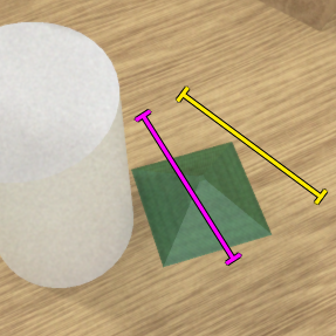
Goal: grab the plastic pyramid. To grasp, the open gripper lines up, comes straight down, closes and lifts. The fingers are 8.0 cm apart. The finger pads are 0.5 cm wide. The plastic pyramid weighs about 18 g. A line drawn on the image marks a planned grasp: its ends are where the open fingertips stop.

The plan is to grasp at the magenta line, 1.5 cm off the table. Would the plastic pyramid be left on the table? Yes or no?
Yes
